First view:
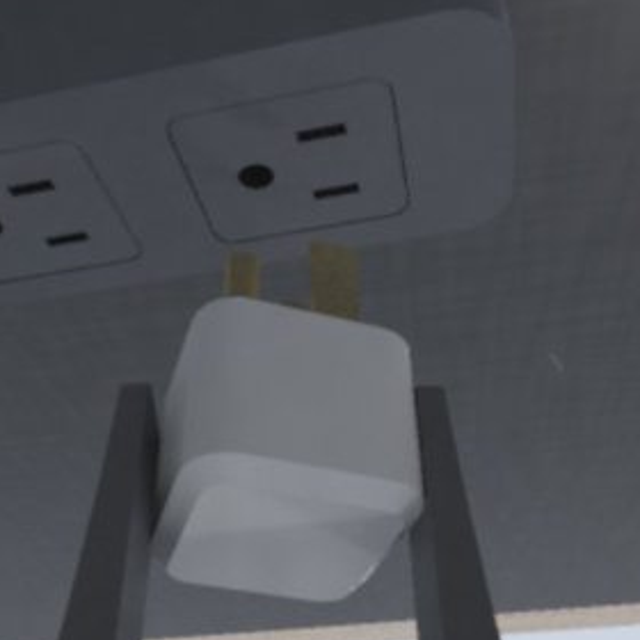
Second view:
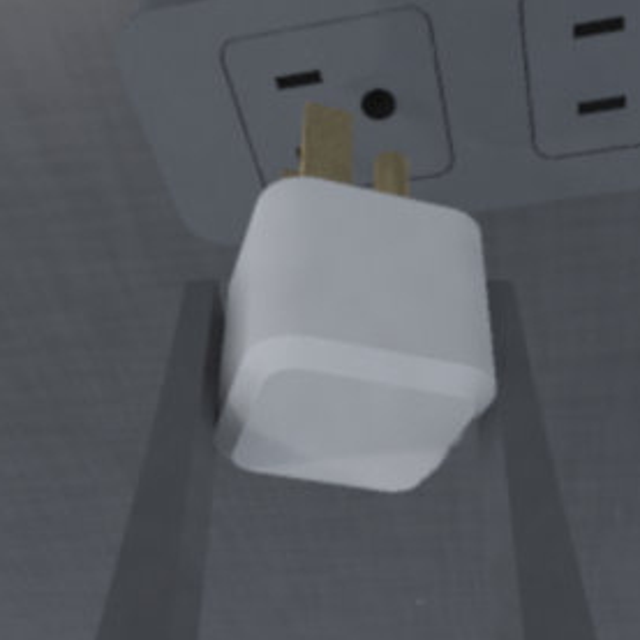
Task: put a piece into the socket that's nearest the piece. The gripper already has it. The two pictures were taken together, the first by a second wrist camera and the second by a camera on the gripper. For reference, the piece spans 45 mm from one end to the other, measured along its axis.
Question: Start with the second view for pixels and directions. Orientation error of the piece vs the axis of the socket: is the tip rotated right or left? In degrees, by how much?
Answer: Left, 3°
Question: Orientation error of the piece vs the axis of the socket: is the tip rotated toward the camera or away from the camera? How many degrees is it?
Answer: Toward, 10°
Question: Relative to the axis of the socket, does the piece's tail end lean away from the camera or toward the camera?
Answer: Away
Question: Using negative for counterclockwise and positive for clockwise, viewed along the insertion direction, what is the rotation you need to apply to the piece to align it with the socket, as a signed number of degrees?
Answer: -30°
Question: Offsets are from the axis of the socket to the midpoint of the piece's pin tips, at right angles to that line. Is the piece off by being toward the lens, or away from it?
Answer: Toward the lens, 3.2 mm.
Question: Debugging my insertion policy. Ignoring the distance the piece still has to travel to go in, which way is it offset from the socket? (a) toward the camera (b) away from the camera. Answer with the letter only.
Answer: a
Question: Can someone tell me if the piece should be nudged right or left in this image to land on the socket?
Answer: It should be nudged left.
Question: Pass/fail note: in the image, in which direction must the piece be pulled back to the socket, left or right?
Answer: Left
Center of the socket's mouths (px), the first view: [294, 169]
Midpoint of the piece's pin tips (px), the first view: [283, 270]
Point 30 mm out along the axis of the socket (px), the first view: [304, 343]
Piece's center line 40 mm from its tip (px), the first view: [280, 511]
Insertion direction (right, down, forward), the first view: [-0.03, -0.89, 0.45]
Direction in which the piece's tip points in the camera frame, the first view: [0.01, -0.80, 0.60]
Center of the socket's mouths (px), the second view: [341, 111]
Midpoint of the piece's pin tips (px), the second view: [351, 151]
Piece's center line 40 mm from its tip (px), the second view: [348, 398]
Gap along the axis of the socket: 15.8 mm
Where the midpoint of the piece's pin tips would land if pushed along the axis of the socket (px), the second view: [356, 93]
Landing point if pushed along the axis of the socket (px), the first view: [279, 184]
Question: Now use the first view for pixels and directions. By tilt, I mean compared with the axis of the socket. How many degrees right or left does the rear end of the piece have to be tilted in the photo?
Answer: 2° right.
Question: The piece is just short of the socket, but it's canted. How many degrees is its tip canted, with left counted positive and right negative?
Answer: -2°
